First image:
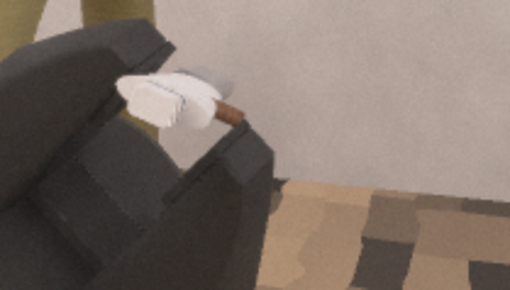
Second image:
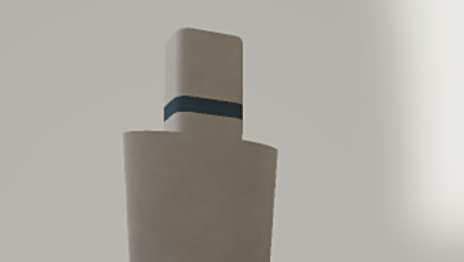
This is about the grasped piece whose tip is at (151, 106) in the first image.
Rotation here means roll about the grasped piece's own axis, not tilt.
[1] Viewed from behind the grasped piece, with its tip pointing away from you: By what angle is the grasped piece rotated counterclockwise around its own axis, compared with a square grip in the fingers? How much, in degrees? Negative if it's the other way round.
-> -23
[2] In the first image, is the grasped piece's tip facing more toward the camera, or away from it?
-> toward
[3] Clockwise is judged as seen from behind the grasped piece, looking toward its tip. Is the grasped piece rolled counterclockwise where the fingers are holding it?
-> no
